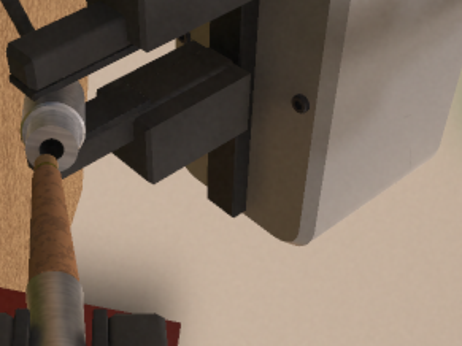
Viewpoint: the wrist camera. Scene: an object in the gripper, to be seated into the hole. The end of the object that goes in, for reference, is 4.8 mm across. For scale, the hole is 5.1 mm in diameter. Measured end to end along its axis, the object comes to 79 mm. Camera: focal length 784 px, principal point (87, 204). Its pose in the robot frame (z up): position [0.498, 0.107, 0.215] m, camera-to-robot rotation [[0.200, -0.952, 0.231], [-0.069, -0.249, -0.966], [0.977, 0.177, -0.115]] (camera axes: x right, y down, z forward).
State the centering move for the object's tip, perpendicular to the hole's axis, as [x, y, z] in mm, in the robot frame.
[1.8, 1.5, 1.0]
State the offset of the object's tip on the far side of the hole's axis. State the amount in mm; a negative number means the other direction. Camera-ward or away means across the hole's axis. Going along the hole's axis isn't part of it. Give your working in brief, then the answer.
Tip at (45, 163), hole at (51, 149)
Gap along the axis ≈ 1.8 mm
Pushed straight in, it lands at (46, 159)
Its miss has a component of 10.0 px farther from the camera
Scale that way ≈ 4.33 px/mm
Offset = 10.0 / 4.33 = 2.3 mm
=> 2.3
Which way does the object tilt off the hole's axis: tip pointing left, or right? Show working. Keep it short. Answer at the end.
Tip at (45, 163)
50 mm back along its center line: (55, 312)
If it were straight, that would be at (34, 325)
The difference has a component of 20.3 px right
At about 6.76 px/mm, that's 20.3 / 6.76 = 3.0 mm
Its tail end leans asin(3.0 / 50) = 3° that way, so its tip points left
=> Left
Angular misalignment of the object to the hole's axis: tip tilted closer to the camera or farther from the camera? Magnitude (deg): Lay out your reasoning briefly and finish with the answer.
If it were straight, the object would be seen about 29° from end-on
It's seen about 26° from end-on
Its tail end leans 29 - 26 = 3° closer to the camera, so its tip points farther from the camera
=> Farther, 3 degrees
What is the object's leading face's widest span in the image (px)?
21 px
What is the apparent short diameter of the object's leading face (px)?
18 px
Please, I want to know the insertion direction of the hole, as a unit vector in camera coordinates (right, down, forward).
[-0.01, -0.53, 0.85]
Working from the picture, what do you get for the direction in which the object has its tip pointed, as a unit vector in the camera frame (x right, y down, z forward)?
[-0.08, -0.48, 0.87]
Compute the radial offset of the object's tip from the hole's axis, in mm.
2.5 mm
